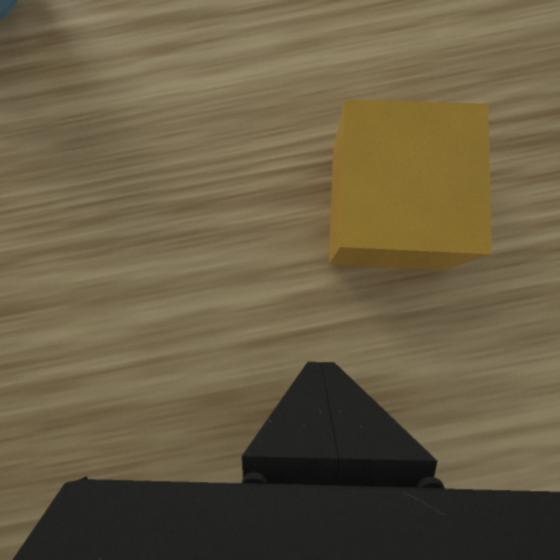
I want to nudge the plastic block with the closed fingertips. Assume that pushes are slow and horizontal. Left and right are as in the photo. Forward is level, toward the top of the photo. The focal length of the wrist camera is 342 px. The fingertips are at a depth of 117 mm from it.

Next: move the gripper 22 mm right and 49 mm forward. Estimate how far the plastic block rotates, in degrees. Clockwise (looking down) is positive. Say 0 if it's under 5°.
0

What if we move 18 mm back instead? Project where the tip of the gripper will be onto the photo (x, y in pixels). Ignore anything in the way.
(320, 431)

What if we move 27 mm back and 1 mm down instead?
(320, 457)
